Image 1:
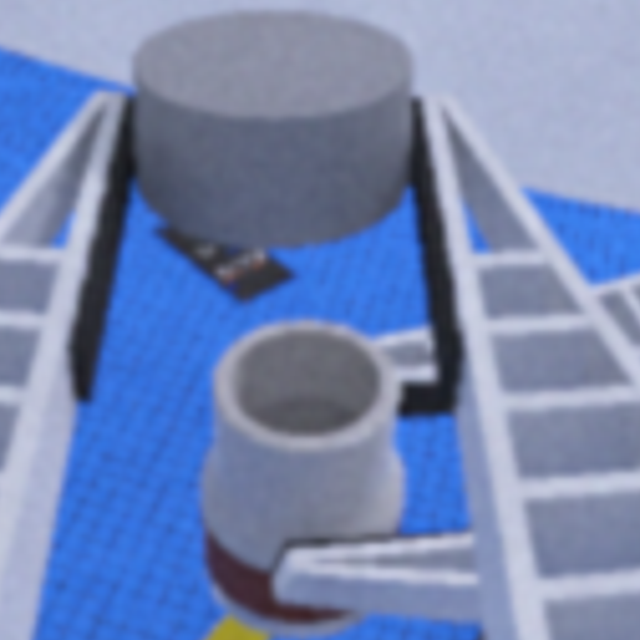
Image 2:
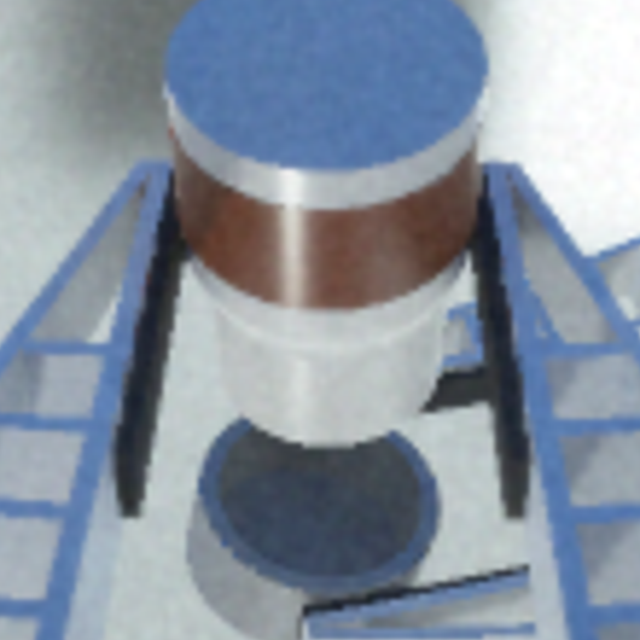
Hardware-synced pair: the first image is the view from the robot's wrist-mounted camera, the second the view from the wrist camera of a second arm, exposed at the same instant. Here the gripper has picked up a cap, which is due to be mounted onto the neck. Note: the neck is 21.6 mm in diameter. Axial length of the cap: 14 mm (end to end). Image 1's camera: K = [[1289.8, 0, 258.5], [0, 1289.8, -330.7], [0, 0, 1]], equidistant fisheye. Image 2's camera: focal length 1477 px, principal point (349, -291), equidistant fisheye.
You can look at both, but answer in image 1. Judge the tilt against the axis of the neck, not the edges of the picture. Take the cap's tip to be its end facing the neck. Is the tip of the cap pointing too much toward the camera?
Yes
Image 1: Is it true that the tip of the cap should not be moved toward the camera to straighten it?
Yes
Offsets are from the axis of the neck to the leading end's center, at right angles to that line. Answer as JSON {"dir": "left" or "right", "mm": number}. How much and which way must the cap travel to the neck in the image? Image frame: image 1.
{"dir": "right", "mm": 3.9}
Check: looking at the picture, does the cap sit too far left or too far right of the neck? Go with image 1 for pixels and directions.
Too far left
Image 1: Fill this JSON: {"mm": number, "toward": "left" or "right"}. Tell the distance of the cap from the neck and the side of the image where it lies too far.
{"mm": 3.9, "toward": "left"}
